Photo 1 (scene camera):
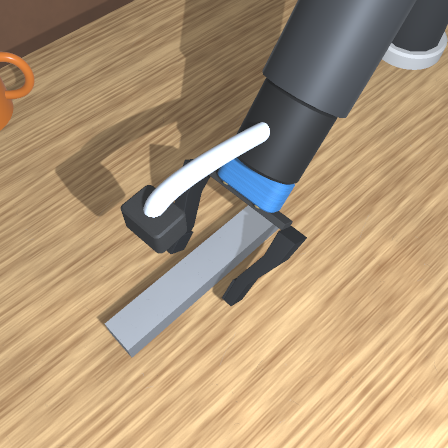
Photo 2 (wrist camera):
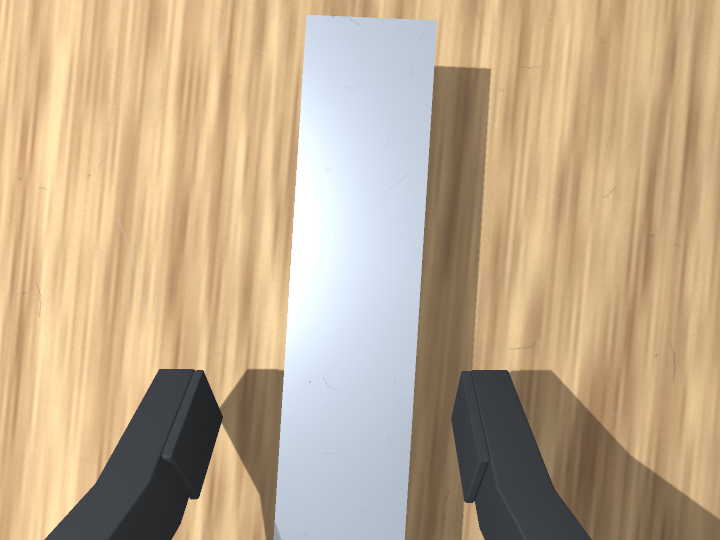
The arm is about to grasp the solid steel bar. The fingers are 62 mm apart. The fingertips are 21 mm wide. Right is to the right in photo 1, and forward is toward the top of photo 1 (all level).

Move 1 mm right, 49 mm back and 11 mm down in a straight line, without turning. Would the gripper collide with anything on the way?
Yes
